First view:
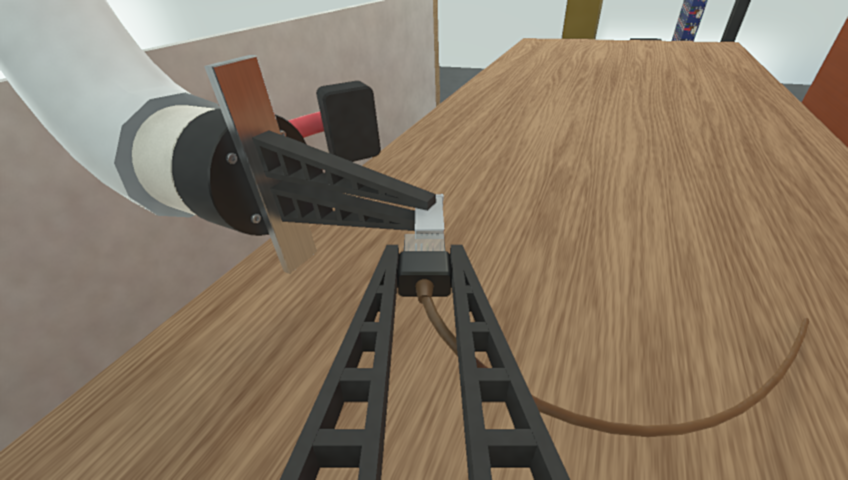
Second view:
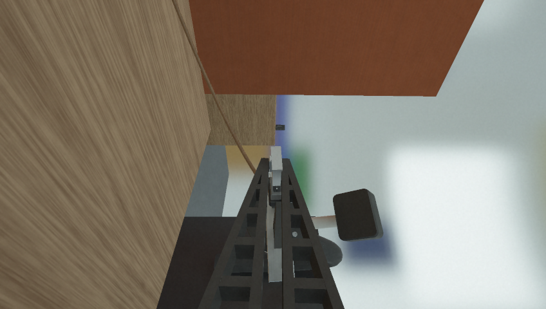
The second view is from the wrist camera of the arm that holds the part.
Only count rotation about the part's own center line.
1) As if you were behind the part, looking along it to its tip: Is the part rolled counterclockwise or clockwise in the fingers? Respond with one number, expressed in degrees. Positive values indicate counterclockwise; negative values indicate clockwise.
4.8
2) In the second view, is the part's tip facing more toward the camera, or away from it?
away
